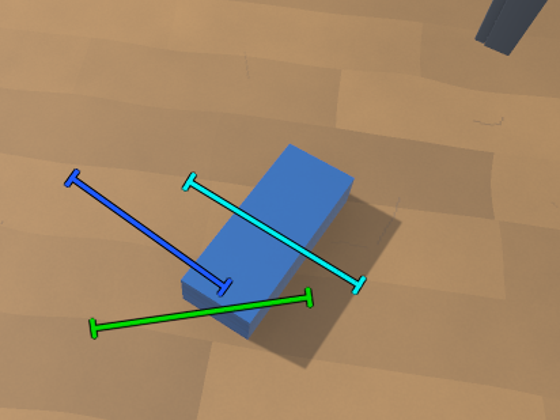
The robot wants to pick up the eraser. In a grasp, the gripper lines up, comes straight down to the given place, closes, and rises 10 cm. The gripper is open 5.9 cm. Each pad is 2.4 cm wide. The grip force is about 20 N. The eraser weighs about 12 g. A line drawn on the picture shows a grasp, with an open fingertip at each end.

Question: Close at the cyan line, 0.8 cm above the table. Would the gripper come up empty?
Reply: No.
